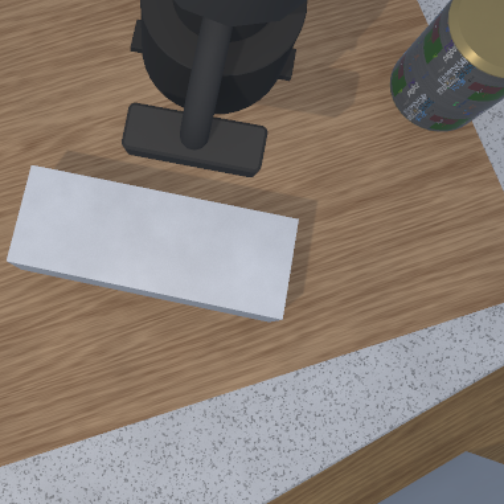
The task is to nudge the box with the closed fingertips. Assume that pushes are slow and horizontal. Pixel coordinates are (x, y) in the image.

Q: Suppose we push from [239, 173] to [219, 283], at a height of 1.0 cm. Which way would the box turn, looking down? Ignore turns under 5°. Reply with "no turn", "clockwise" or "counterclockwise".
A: clockwise
